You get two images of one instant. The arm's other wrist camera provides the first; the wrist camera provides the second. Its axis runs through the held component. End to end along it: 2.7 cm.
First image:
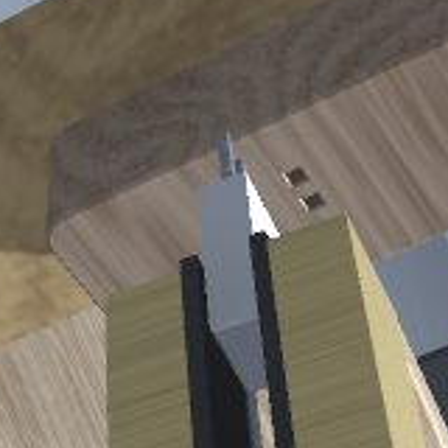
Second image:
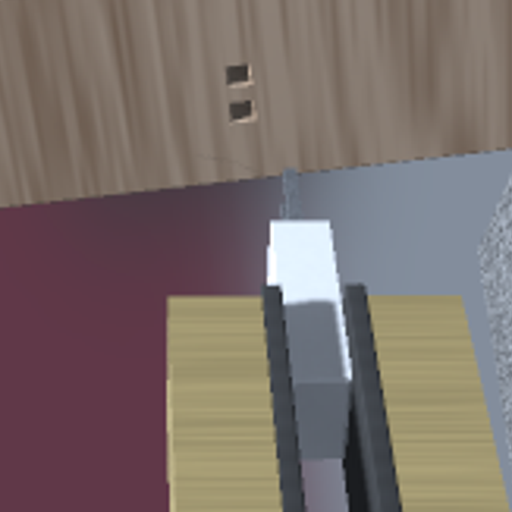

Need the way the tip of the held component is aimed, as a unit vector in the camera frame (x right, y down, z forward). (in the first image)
[0.00, -0.60, 0.80]

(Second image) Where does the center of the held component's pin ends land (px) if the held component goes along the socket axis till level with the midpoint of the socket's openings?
(286, 178)

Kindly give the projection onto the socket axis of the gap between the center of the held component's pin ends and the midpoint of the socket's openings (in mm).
2 mm

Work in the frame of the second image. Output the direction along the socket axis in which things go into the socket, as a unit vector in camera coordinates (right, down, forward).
[-0.02, -0.60, 0.80]

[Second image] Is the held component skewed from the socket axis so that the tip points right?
yes

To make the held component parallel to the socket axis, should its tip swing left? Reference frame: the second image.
yes

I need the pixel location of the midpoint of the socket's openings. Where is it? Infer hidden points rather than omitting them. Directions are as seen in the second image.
(240, 94)

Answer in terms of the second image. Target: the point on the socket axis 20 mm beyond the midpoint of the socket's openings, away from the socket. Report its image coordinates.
(263, 251)

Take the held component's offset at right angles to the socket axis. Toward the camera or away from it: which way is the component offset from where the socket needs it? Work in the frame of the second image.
Away

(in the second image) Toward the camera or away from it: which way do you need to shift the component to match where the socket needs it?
Toward

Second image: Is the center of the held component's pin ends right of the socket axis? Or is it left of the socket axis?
right

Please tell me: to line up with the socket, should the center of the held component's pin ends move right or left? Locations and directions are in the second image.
left

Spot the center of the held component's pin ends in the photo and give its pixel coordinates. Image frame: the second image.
(288, 190)

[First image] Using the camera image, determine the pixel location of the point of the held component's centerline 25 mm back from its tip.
(253, 339)

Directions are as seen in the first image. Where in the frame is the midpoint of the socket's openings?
(304, 190)

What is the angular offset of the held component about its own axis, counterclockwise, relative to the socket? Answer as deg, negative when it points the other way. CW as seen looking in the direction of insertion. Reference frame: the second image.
-7

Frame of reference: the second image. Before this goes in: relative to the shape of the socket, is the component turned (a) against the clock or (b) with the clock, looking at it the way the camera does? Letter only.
b

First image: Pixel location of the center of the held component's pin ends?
(230, 149)

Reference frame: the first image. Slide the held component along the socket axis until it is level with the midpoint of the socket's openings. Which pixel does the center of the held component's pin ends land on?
(230, 138)

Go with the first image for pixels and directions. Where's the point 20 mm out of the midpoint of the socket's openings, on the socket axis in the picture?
(324, 339)

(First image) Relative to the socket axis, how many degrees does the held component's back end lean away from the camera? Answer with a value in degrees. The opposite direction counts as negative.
-1

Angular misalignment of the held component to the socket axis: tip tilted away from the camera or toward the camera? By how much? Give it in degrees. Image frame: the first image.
away, 1 degree
